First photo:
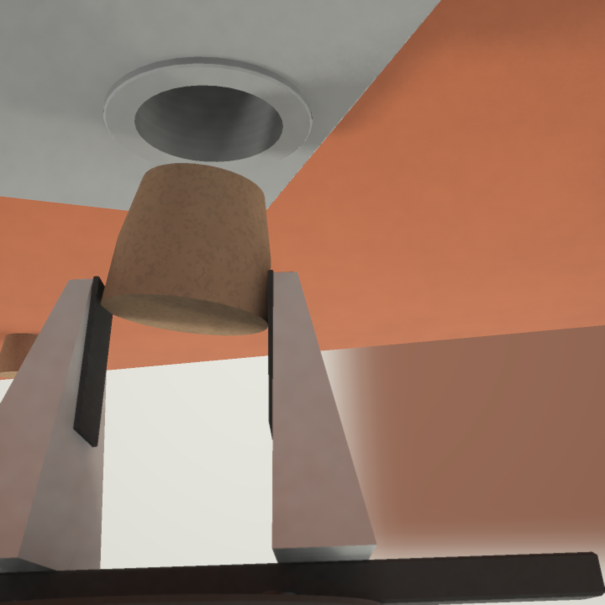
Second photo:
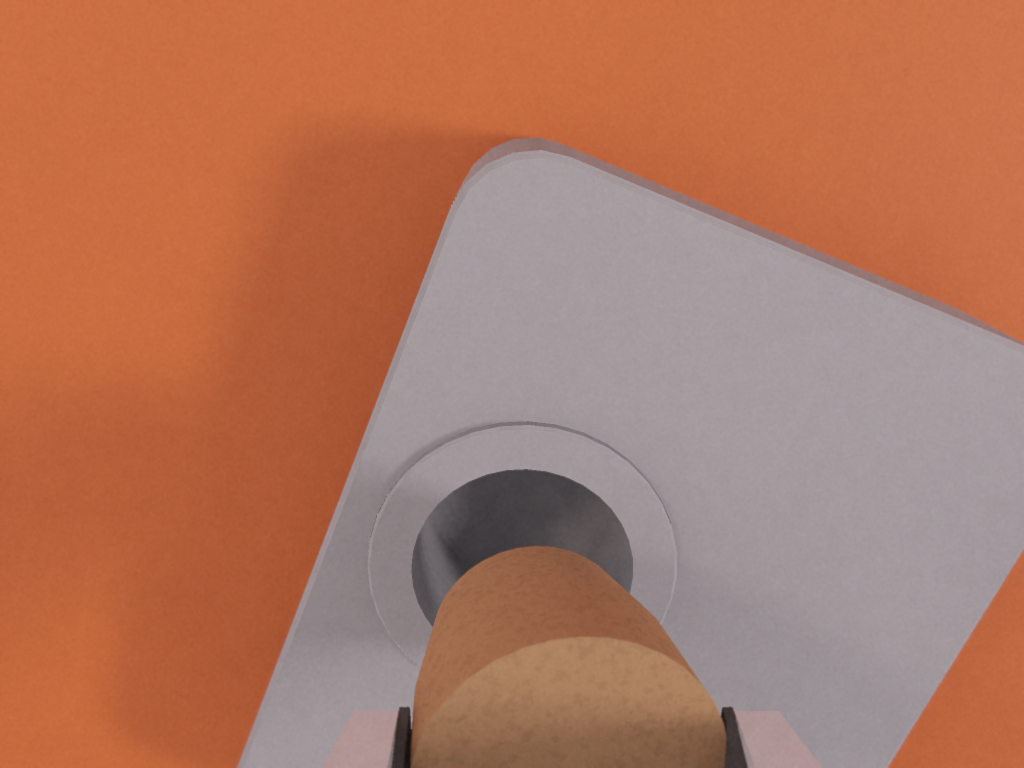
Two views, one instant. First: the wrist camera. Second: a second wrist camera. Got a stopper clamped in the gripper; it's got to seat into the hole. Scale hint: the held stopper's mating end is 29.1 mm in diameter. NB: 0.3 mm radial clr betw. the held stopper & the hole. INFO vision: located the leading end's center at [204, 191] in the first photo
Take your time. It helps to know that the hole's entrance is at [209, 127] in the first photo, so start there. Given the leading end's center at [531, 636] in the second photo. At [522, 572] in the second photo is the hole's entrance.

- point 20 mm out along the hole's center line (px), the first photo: [209, 219]
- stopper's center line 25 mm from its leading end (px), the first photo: [186, 314]
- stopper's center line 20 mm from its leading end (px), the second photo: [561, 743]
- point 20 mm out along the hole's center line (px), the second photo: [524, 657]
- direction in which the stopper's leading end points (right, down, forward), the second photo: [-0.13, -0.29, 0.95]
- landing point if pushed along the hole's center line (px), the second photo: [529, 577]
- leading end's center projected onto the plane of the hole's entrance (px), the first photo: [204, 125]

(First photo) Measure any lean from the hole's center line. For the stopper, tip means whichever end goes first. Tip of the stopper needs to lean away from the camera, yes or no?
Yes

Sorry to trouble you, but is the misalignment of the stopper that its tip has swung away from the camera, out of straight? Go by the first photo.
No

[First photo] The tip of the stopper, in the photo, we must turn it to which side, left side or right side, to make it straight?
left

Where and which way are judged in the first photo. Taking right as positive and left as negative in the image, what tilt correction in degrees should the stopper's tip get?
-7.4°

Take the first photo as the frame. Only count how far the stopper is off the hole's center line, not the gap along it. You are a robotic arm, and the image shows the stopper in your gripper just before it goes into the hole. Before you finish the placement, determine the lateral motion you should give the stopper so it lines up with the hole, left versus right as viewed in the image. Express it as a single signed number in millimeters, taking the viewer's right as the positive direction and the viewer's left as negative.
+1 mm

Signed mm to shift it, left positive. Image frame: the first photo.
-1 mm

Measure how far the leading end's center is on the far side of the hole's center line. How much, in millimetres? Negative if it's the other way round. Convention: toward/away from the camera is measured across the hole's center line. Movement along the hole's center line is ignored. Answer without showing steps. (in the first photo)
-1

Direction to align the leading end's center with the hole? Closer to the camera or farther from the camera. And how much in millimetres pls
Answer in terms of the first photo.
farther, 1 mm
